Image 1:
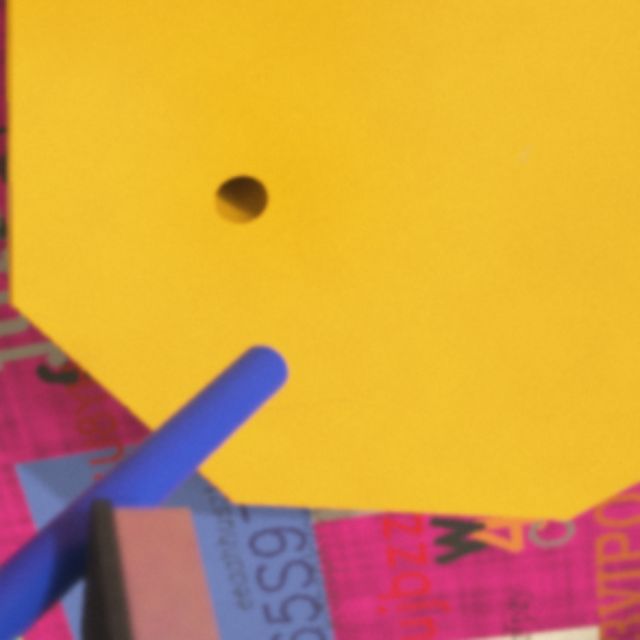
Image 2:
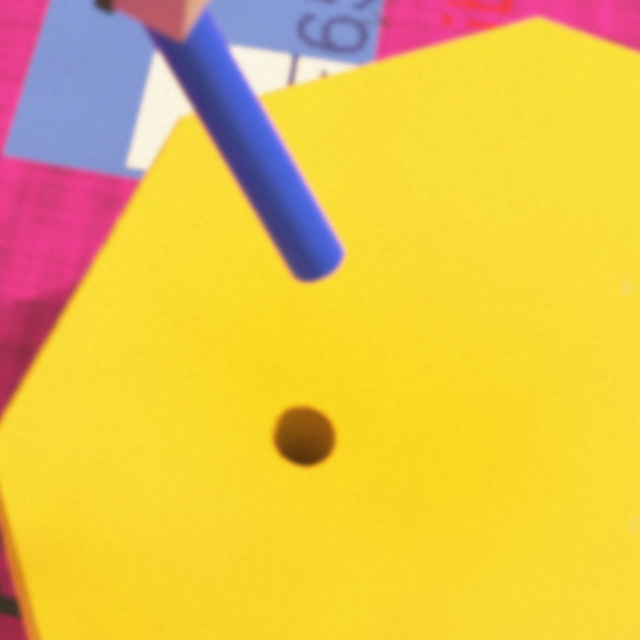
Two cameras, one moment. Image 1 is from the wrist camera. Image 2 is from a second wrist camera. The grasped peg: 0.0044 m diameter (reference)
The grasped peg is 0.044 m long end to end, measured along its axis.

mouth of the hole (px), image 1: (241, 200)
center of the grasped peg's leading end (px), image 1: (264, 368)
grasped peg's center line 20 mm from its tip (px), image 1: (147, 475)
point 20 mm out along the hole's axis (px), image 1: (255, 296)
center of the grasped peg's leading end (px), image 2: (316, 260)
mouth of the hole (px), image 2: (303, 435)
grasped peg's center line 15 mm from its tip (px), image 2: (230, 112)
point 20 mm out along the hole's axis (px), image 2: (314, 326)
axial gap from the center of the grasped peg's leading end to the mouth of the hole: 31 mm
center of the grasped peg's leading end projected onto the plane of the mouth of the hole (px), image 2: (299, 441)
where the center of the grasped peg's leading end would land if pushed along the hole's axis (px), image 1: (239, 205)

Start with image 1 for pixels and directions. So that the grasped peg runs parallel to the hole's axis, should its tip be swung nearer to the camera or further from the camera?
nearer

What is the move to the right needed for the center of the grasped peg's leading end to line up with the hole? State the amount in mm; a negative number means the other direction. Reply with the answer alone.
0

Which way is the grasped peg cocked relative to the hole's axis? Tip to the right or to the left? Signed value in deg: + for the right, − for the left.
28.5

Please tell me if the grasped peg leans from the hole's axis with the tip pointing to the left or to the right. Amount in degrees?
28.5° right

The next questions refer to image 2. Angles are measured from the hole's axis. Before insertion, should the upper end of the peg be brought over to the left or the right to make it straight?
right
